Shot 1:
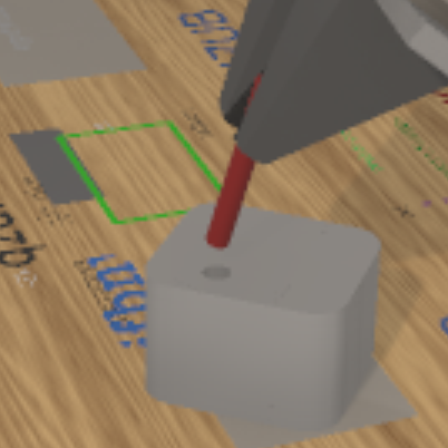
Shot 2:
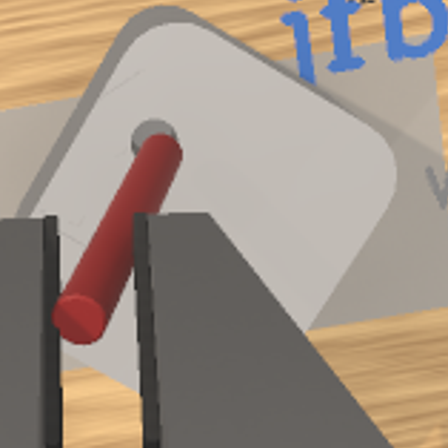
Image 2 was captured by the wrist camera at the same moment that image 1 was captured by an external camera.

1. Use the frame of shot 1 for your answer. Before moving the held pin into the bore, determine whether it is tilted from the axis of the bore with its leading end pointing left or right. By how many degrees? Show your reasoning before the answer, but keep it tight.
Leading end at (217, 241)
20 mm back along its center line: (238, 175)
If it were straight, that would be at (218, 164)
The difference has a component of 19.6 px right
At about 4.52 px/mm, that's 19.6 / 4.52 = 4.3 mm
Its rear end leans asin(4.3 / 20) = 12° that way, so its leading end points left
Answer: Left, 12°
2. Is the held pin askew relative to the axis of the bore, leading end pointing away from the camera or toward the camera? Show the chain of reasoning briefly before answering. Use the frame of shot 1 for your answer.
If it were straight, the held pin would be seen about 60° from end-on
It's seen about 50° from end-on
Its rear end leans 60 - 50 = 10° toward the camera, so its leading end points away from the camera
Answer: Away
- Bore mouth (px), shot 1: (217, 272)
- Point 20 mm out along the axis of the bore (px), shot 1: (218, 196)
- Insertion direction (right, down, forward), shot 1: [-0.10, 0.86, 0.49]
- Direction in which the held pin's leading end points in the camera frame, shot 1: [-0.33, 0.73, 0.60]
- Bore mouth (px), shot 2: (154, 142)
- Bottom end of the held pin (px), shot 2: (161, 153)
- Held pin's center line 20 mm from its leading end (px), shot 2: (131, 213)
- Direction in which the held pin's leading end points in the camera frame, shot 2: [0.23, -0.43, 0.87]
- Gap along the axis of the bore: 8.0 mm
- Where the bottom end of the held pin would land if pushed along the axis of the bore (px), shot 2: (158, 142)
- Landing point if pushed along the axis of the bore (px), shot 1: (216, 271)
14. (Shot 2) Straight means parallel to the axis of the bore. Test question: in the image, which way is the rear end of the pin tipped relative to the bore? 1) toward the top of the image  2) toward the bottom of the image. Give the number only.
2
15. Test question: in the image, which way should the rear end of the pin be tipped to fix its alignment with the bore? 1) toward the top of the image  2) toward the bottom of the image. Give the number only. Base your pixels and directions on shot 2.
1
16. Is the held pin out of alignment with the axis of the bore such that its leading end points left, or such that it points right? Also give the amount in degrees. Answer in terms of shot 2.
Right, 13°
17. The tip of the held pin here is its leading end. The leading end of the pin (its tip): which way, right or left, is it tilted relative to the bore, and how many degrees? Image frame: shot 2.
Right, 13°
